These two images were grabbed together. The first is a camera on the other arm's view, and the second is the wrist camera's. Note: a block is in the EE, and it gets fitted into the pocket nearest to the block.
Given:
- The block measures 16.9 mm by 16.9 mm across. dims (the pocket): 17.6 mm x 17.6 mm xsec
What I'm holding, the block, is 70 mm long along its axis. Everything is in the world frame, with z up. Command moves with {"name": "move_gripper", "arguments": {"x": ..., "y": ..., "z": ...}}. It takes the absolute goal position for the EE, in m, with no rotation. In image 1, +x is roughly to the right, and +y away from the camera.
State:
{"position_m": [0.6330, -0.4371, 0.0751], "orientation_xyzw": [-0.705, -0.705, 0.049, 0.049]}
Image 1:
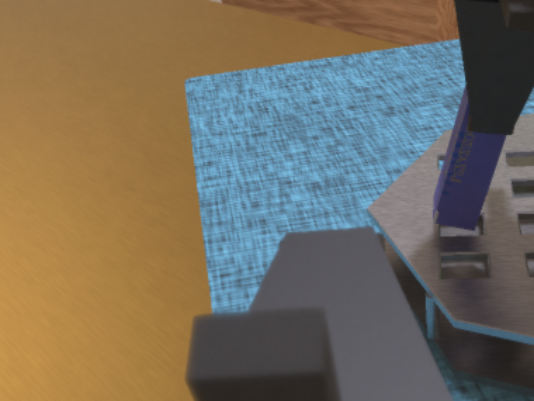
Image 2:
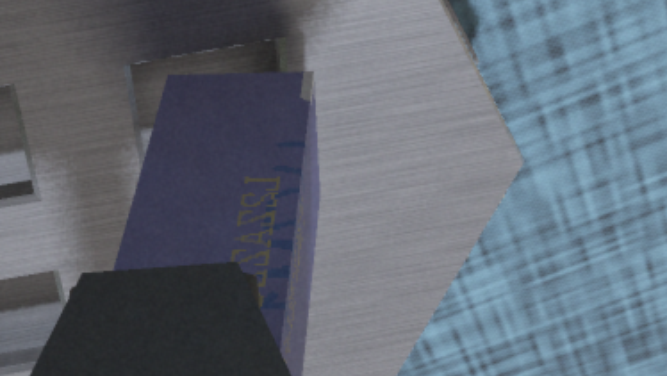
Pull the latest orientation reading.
[-0.705, -0.705, 0.049, 0.049]

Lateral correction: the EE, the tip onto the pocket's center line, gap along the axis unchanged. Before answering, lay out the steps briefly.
Now at [0.6330, -0.4371, 0.0751]
Move by [0.0034, -0.0002, 0.0000]
x: 0.6330 + 0.0034 = 0.6364
y: -0.4371 - 0.0002 = -0.4373
z: 0.0751 + 0.0000 = 0.0751
Final answer: {"name": "move_gripper", "arguments": {"x": 0.6364, "y": -0.4373, "z": 0.0751}}

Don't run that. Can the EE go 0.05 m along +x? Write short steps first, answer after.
Now at [0.6330, -0.4371, 0.0751]
Move by [0.0500, 0.0000, 0.0000]
x: 0.6330 + 0.0500 = 0.6830
y: -0.4371 + 0.0000 = -0.4371
z: 0.0751 + 0.0000 = 0.0751
Final answer: {"name": "move_gripper", "arguments": {"x": 0.6830, "y": -0.4371, "z": 0.0751}}
